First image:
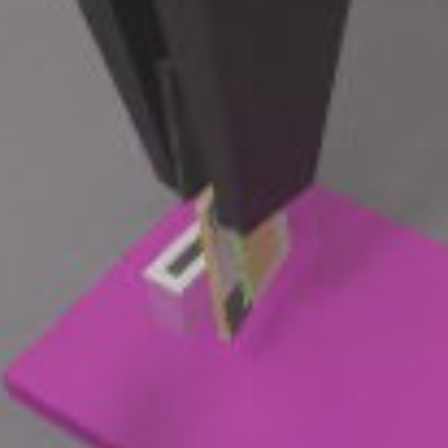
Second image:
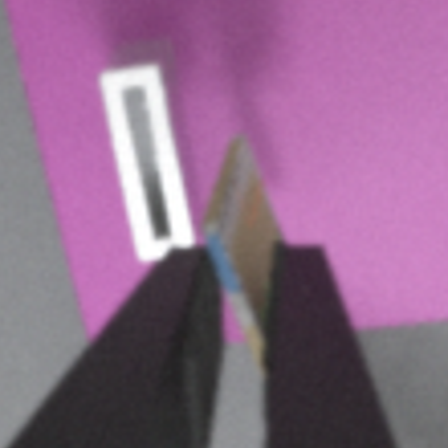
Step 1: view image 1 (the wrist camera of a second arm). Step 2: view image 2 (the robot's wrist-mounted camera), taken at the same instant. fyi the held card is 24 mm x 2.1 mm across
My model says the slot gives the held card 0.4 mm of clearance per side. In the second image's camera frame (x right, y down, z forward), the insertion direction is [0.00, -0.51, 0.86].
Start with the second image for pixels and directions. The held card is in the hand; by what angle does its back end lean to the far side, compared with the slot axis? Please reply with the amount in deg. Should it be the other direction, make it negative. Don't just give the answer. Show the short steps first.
If it were straight, the held card would be seen about 25° from end-on
It's seen about 25° from end-on
Its back end leans 25 - 25 = 0°
Answer: 0
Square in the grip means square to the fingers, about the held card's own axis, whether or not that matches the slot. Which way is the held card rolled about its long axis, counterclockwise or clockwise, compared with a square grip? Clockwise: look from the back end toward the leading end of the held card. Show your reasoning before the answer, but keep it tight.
Across its leading end, its midline runs from [258, 207] to [271, 203]
Square in the fingers, that would run from [258, 205] to [272, 205]
So it's rolled about 18° counterclockwise
Answer: counterclockwise
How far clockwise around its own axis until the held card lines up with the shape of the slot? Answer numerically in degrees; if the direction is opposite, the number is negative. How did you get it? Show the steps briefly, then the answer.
Across its leading end, its midline runs from [258, 207] to [271, 203]
Matched to the slot, that would run from [258, 206] to [272, 205]
So it's rolled about 11° counterclockwise
Answer: 11
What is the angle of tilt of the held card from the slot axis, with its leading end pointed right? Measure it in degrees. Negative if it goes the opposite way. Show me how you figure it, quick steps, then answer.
Leading end at [265, 205]
30 mm back along its center line: [243, 302]
If it were straight, that would be at [253, 306]
The difference has a component of 11.3 px left
At about 7.85 px/mm, that's 11.3 / 7.85 = 1.4 mm
Its back end leans asin(1.4 / 30) = 3° that way, so its leading end points right
Answer: 3
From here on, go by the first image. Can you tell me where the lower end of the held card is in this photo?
[256, 293]
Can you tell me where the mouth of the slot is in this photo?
[213, 229]
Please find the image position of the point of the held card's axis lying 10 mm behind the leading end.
[250, 253]
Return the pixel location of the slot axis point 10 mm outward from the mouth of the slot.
[207, 192]
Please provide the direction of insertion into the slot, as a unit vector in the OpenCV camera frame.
[0.05, 0.65, 0.76]
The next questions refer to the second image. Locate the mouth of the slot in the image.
[148, 166]
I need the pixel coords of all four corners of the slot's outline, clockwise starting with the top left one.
[122, 90], [141, 88], [172, 239], [154, 241]
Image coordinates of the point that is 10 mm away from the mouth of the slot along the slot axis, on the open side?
[138, 195]
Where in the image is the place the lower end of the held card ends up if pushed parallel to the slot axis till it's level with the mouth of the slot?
[265, 204]
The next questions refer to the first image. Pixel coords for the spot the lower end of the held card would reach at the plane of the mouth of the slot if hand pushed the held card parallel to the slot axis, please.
[256, 295]
